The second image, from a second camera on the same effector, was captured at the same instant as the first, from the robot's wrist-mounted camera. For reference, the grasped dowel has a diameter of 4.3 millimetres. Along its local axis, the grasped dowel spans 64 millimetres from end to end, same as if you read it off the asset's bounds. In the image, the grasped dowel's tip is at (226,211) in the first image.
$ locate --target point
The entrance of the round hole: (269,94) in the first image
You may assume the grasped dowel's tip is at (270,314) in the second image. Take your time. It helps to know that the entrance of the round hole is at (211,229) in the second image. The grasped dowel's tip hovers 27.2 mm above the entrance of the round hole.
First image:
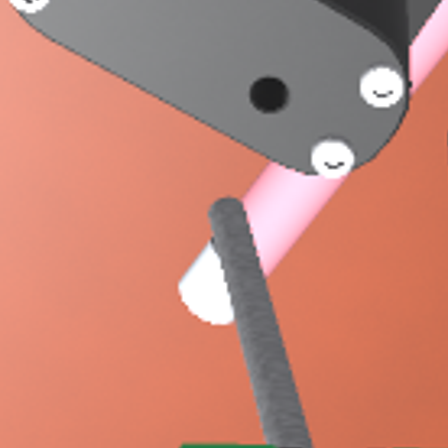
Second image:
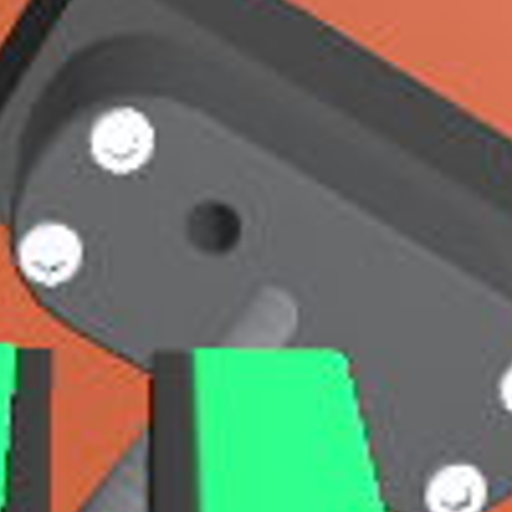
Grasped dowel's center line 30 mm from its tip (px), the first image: (272,383)
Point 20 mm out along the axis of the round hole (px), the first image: (261,172)
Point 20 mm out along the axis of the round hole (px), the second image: (220,298)
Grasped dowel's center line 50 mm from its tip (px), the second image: (130,501)
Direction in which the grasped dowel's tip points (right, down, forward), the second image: [0.21, -0.22, 0.95]
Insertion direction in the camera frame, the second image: [-0.01, -0.31, 0.95]
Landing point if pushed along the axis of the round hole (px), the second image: (253,218)
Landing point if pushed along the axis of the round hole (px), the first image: (241,102)
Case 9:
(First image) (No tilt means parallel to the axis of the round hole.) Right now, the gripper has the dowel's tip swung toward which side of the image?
Left
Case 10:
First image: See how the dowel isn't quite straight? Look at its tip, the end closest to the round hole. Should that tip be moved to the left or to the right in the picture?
Right
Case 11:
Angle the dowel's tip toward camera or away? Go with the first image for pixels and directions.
away
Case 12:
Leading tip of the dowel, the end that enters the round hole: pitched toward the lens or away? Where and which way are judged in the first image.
Toward the lens
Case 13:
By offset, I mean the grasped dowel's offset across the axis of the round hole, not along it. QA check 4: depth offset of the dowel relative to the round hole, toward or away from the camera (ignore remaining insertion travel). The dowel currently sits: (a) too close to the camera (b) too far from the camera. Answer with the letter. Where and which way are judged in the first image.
b
